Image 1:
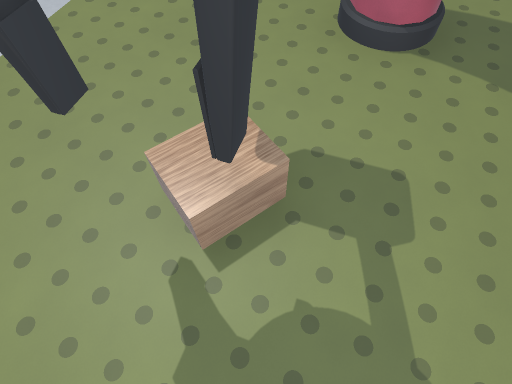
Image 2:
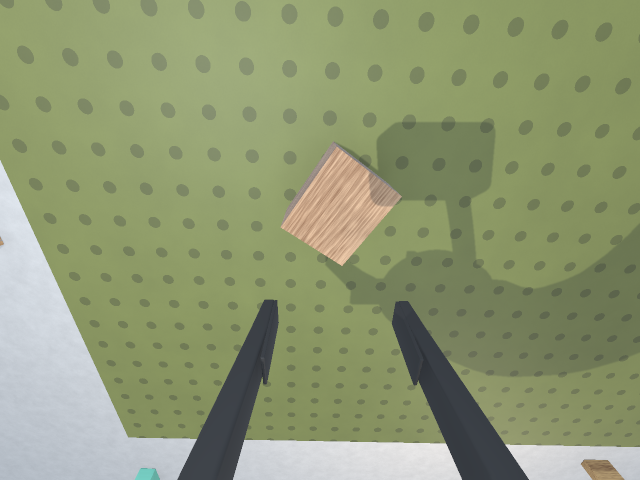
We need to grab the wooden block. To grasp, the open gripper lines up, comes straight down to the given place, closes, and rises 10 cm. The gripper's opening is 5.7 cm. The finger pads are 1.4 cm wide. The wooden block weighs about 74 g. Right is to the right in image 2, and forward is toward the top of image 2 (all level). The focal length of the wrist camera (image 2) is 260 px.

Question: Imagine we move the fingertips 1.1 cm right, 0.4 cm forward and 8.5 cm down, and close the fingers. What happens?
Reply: A finger hits the wooden block on the way in.

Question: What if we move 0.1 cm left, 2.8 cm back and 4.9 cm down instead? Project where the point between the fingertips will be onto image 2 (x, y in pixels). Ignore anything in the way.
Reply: [329, 296]

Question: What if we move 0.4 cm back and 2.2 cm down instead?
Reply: [333, 292]

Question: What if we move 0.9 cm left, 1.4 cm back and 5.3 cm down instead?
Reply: [318, 276]

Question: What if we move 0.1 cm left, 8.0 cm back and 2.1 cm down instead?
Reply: [329, 382]
